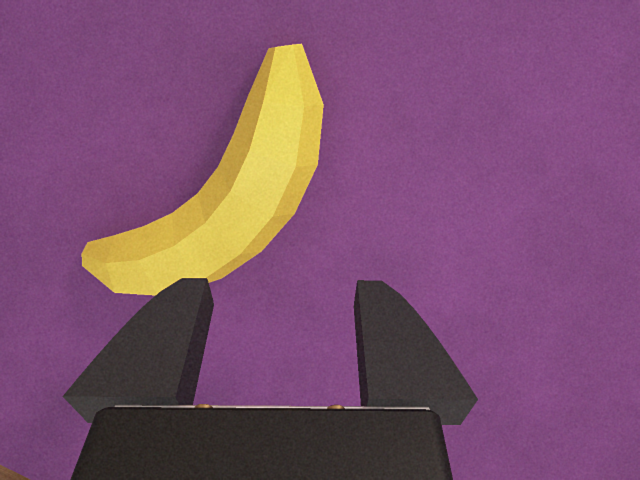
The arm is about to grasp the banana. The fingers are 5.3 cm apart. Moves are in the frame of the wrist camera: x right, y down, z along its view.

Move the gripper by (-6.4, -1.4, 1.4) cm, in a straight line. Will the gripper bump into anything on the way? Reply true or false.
true

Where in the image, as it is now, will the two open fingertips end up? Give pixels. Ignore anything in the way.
(62, 252) and (194, 254)

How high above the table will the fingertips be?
2.5 cm
